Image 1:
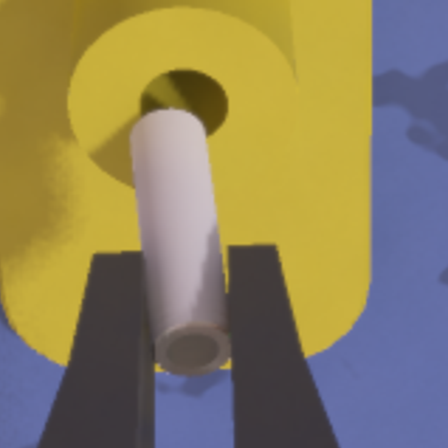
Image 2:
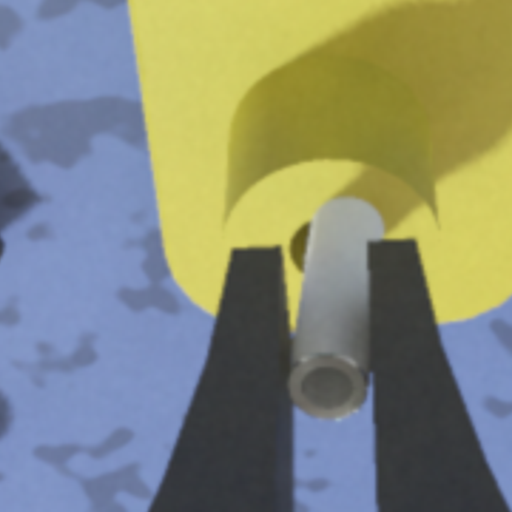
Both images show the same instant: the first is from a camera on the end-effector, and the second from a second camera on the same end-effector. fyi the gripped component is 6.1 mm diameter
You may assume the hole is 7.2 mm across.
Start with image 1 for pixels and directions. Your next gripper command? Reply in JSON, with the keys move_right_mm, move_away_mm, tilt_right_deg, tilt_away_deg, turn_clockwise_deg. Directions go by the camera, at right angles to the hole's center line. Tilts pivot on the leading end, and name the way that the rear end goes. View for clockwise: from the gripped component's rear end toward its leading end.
{"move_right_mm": 1.3, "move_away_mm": -2.6, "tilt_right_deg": -5, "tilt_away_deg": -6, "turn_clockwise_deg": 0}
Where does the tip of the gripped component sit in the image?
(167, 137)
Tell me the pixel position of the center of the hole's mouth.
(183, 106)
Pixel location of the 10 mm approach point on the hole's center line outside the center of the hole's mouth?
(184, 182)
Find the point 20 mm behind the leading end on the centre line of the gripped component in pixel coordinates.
(189, 320)
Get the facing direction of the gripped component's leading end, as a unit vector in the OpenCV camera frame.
[-0.12, -0.73, 0.67]
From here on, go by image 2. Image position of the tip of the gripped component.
(347, 228)
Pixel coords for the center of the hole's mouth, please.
(331, 249)
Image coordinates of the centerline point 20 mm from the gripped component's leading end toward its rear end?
(330, 364)
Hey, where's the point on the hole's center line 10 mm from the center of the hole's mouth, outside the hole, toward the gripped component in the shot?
(332, 325)
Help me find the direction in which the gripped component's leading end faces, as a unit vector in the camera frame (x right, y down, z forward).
[0.04, -0.54, 0.84]
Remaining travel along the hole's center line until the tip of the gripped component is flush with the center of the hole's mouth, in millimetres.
1 mm
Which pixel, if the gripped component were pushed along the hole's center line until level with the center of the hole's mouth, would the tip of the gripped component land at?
(347, 224)
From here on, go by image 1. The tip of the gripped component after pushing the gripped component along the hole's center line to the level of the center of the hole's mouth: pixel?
(167, 133)
